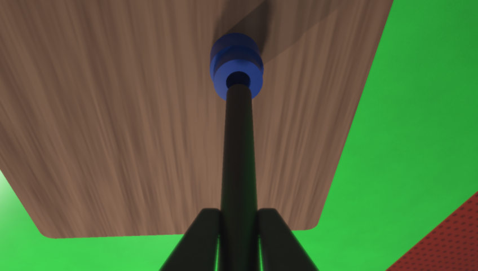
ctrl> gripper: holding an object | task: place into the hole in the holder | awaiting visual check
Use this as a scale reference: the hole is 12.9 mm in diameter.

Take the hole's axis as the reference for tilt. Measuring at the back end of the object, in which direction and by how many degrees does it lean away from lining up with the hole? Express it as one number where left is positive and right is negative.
+4°
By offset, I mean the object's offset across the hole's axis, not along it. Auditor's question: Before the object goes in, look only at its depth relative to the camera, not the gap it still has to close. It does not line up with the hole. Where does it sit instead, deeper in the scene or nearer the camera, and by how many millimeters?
Nearer the camera, 2 mm
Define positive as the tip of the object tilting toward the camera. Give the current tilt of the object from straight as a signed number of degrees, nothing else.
3
